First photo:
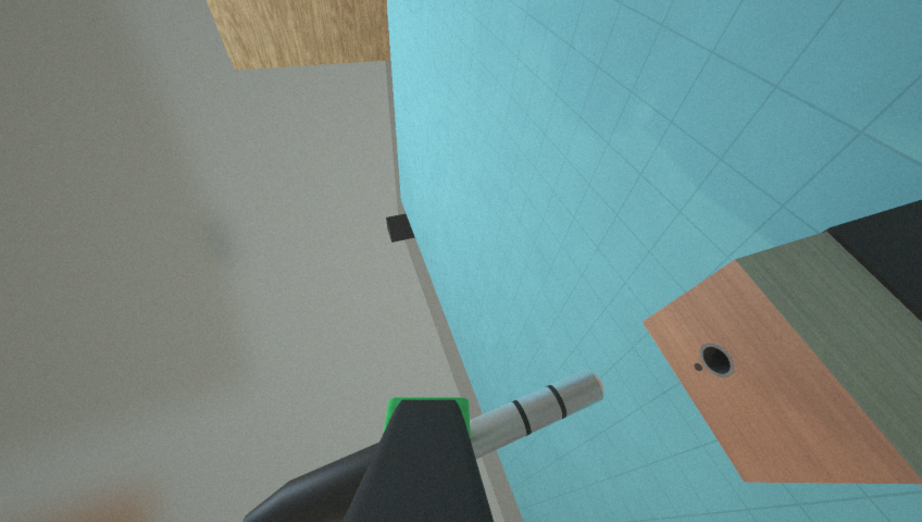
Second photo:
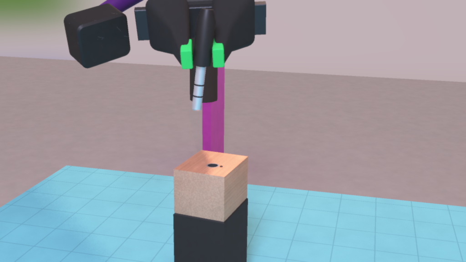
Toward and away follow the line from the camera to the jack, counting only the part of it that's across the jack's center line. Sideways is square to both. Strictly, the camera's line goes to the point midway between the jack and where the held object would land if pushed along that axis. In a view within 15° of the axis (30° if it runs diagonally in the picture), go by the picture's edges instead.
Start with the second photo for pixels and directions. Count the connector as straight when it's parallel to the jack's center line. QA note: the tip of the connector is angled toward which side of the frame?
Left
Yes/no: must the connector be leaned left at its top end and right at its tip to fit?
yes
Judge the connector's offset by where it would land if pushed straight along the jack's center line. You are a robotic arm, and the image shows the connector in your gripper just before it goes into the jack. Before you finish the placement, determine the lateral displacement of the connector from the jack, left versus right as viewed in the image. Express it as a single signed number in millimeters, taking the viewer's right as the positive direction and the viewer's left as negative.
-10.8 mm
